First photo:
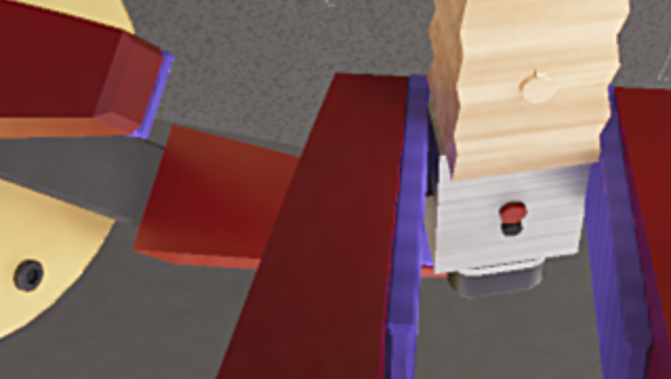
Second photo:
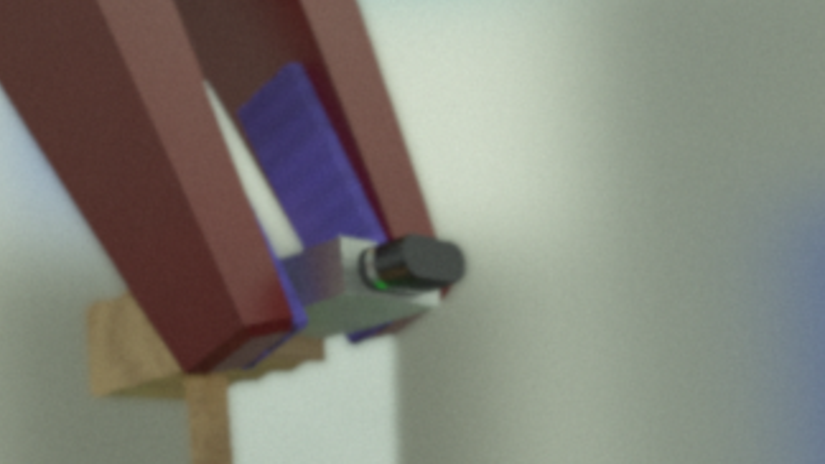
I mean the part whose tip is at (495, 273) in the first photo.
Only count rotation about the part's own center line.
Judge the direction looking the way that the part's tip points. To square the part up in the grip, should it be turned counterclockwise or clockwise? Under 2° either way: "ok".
clockwise
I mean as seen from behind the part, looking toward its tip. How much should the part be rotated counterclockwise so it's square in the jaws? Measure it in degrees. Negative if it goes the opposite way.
-13.0
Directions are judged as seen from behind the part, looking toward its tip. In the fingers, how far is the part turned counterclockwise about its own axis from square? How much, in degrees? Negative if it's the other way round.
13.0
